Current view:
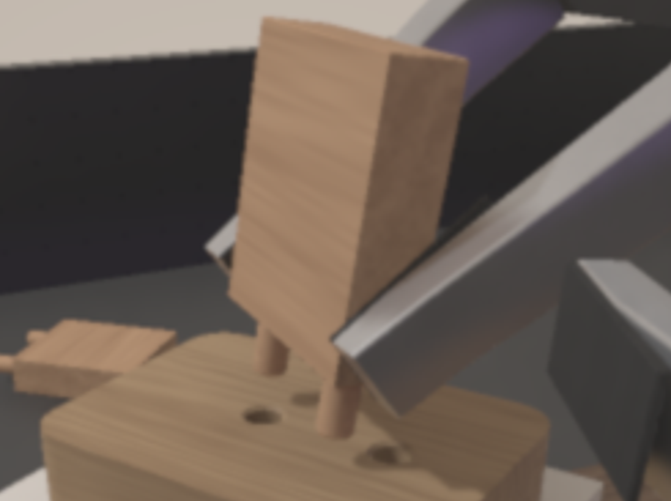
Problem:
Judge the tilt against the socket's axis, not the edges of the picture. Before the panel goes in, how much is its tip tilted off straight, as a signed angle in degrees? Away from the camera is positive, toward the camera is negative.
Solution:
-2.4°
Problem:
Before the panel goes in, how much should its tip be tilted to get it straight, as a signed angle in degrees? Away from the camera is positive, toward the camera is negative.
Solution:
+2.4°
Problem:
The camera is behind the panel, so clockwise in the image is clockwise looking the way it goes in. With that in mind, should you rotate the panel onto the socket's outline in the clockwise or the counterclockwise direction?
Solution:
Rotate it in the counterclockwise direction.
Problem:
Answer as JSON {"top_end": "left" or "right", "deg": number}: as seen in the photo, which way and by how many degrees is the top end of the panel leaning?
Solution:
{"top_end": "right", "deg": 7.9}
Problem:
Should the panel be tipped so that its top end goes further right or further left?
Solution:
left
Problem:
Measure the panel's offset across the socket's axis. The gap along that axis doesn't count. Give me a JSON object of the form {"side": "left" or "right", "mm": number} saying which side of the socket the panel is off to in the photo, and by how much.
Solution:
{"side": "left", "mm": 5.4}
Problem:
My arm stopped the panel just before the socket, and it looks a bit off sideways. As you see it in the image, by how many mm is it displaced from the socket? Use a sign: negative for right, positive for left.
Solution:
+5.4 mm
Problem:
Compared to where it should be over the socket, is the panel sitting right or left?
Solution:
left
